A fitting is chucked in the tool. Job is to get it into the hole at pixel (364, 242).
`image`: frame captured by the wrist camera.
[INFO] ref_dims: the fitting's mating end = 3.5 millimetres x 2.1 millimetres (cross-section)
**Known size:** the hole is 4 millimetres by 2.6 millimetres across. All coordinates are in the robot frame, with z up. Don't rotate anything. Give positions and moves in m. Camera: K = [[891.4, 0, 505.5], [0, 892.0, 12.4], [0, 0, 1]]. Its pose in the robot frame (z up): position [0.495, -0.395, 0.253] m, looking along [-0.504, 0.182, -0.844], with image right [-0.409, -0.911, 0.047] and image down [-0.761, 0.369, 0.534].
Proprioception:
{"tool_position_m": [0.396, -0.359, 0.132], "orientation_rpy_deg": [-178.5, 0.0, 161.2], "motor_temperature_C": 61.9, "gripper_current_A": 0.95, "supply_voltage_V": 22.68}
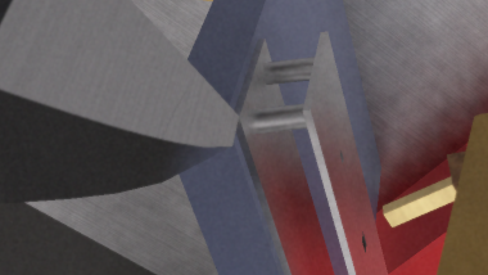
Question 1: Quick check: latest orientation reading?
[-178.5, 0.0, 161.2]

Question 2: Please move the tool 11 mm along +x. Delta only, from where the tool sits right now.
[0.011, 0.000, 0.000]
